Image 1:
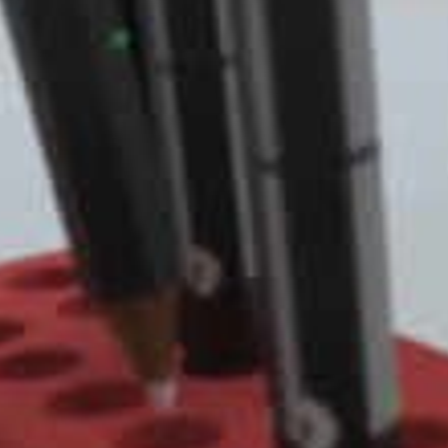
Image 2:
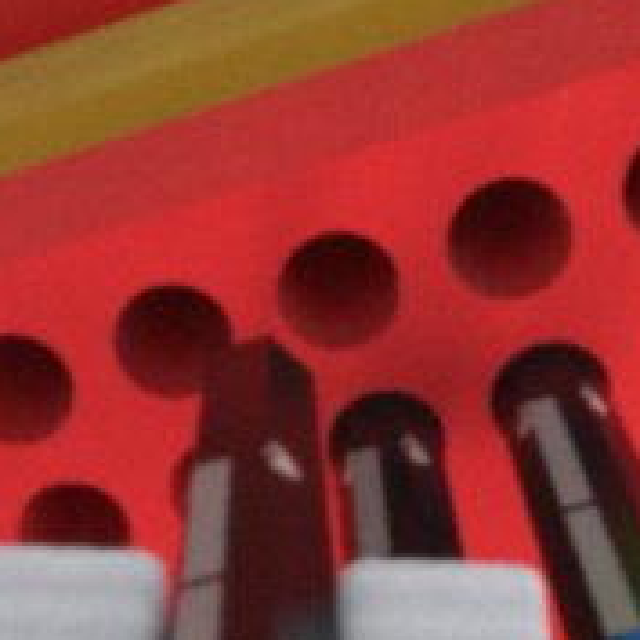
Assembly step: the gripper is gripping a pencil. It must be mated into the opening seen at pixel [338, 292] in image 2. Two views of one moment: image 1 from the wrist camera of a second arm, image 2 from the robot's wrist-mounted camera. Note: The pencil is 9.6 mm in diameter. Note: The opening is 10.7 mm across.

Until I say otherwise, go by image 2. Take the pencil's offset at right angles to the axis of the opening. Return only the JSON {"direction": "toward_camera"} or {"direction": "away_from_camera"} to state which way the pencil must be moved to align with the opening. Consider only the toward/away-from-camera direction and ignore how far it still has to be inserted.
{"direction": "toward_camera"}
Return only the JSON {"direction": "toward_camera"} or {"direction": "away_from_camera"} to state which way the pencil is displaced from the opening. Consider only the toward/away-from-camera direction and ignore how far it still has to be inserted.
{"direction": "away_from_camera"}
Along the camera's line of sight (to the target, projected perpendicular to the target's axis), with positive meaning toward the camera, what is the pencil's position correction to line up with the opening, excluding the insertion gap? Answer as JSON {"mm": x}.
{"mm": 5.4}
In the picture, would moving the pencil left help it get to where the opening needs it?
No
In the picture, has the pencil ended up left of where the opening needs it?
Yes
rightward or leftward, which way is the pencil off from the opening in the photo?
leftward
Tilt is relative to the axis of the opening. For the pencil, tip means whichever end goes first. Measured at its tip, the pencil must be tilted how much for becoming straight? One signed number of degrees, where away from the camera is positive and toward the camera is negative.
-7°
